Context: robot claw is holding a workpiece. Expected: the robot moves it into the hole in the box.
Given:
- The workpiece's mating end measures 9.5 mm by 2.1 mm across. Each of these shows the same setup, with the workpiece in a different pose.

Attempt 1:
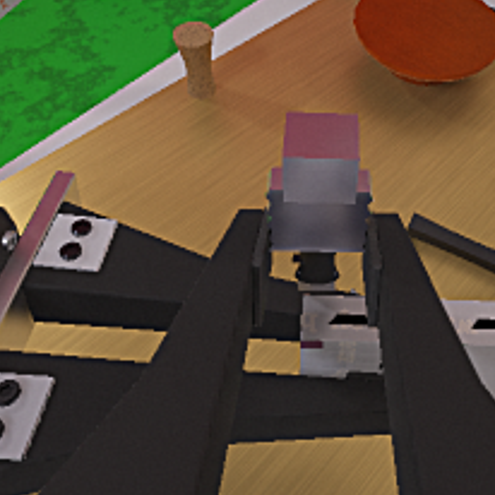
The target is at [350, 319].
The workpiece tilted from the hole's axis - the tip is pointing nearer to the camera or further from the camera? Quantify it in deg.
further, 2 degrees
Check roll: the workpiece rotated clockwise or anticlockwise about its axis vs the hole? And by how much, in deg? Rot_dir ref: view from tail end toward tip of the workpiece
anticlockwise, 1 degree
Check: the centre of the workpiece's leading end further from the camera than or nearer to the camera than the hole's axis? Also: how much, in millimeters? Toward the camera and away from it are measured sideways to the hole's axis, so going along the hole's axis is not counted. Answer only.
further, 8 mm
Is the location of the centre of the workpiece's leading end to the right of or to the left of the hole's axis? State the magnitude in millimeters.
left, 9 mm

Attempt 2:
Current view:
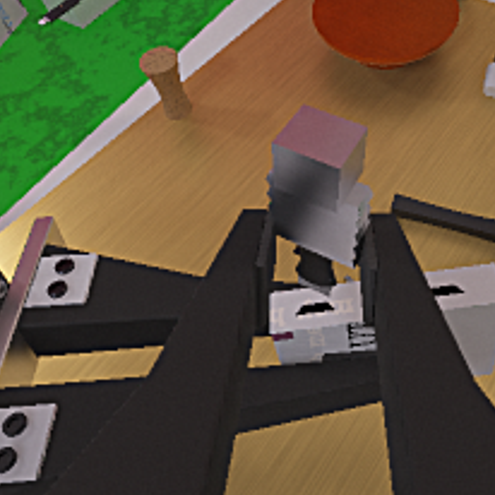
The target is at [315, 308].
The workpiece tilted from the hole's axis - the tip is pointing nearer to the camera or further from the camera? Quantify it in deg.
further, 2 degrees
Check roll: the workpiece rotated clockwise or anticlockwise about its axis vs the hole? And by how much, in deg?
clockwise, 31 degrees
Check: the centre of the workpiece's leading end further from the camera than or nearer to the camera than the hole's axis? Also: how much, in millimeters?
nearer, 1 mm
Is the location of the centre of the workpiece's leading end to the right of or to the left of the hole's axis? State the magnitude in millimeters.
right, 1 mm

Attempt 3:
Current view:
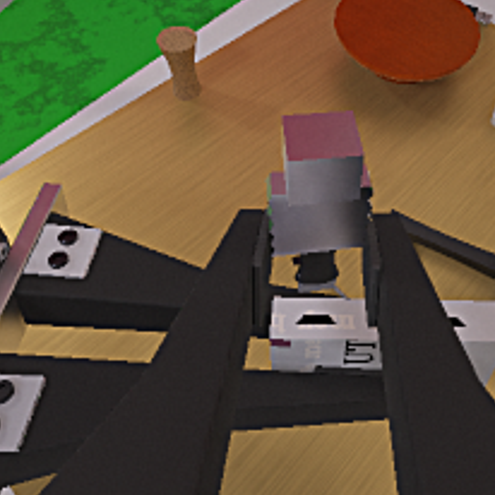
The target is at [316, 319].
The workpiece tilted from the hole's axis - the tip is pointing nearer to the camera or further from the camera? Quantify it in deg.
further, 1 degree
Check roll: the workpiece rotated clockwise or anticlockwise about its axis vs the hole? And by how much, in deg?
anticlockwise, 9 degrees
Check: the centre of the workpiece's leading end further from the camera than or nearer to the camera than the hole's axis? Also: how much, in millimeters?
further, 2 mm
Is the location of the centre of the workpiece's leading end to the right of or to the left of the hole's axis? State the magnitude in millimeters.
0 mm

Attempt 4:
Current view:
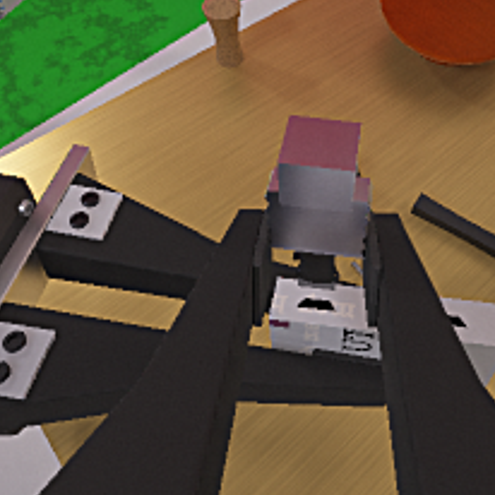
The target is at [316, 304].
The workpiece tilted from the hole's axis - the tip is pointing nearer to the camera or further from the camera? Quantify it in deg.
0 degrees
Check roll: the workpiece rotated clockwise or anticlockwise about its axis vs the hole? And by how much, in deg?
0 degrees
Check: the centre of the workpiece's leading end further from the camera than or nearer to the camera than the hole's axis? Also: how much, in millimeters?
0 mm
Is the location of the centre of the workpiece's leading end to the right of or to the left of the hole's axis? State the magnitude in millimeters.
0 mm

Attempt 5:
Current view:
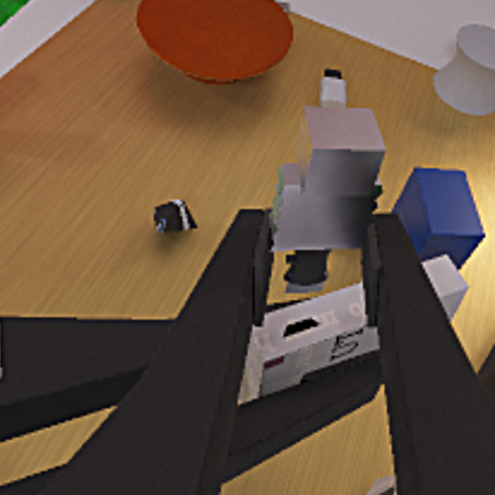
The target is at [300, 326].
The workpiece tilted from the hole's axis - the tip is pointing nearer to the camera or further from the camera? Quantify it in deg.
0 degrees
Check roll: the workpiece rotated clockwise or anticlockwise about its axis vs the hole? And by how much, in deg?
clockwise, 15 degrees
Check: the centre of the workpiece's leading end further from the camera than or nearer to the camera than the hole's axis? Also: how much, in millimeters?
further, 5 mm
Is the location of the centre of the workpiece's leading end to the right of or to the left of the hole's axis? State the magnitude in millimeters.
left, 2 mm

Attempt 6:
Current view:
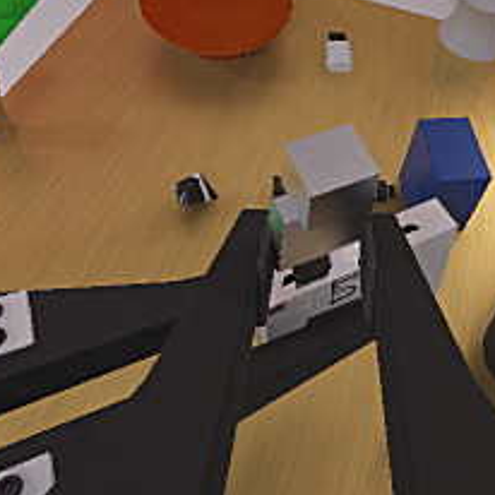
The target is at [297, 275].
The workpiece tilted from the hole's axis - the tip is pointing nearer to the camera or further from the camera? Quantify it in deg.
further, 8 degrees
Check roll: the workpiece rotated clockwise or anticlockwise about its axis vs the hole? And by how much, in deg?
clockwise, 1 degree
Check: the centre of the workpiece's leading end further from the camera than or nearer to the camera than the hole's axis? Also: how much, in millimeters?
nearer, 7 mm
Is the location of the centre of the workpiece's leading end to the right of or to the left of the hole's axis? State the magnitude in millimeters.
right, 3 mm

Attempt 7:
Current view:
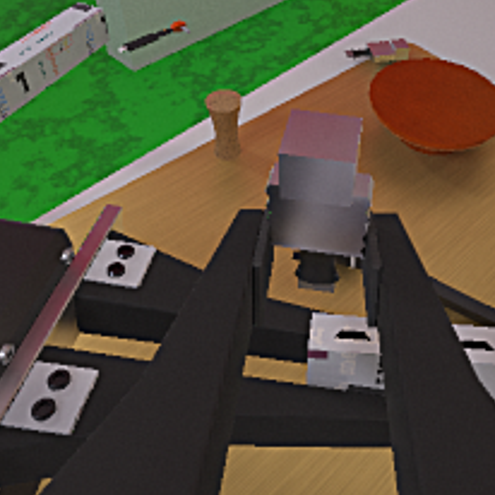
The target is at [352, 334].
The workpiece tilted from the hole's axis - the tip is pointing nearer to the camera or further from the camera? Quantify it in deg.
further, 10 degrees
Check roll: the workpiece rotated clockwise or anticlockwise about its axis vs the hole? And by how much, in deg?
clockwise, 4 degrees
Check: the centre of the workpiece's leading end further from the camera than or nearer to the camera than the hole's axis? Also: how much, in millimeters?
nearer, 4 mm
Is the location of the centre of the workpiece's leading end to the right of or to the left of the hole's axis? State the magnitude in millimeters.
left, 11 mm

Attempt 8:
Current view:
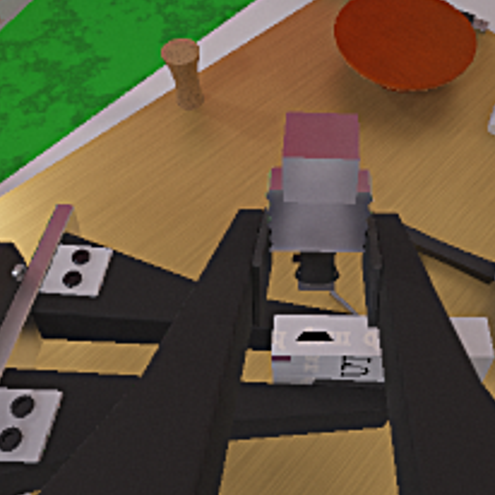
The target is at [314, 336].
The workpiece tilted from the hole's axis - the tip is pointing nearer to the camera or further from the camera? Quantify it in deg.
0 degrees
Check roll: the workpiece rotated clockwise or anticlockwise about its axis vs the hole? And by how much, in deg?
0 degrees
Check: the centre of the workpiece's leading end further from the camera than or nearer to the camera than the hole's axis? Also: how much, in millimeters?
0 mm
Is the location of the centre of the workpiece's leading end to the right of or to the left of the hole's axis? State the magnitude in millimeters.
0 mm
